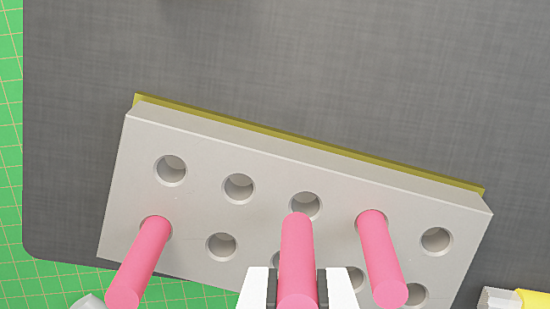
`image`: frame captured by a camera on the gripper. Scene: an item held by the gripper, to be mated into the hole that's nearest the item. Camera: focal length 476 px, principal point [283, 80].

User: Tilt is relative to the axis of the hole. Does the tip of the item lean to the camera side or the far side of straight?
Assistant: It leans to the far side, by 9°.

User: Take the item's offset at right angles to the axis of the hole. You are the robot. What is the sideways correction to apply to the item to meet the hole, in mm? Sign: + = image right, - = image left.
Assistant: +3.3 mm
